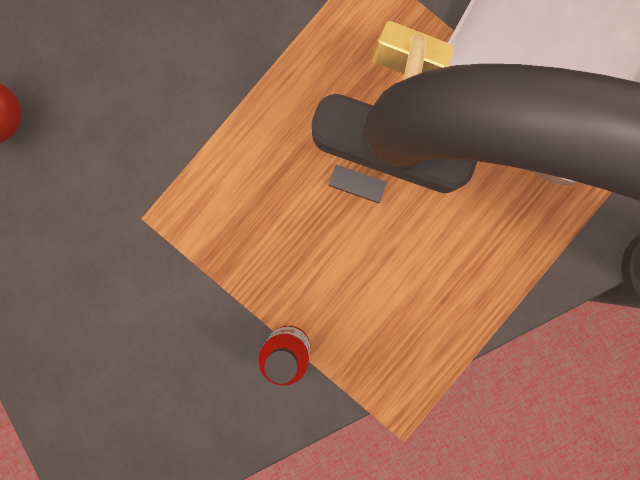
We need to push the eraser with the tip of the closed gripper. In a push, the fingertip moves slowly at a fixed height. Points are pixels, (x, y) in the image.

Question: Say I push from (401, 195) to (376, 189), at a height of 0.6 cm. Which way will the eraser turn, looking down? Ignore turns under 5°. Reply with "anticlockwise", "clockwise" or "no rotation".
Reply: no rotation
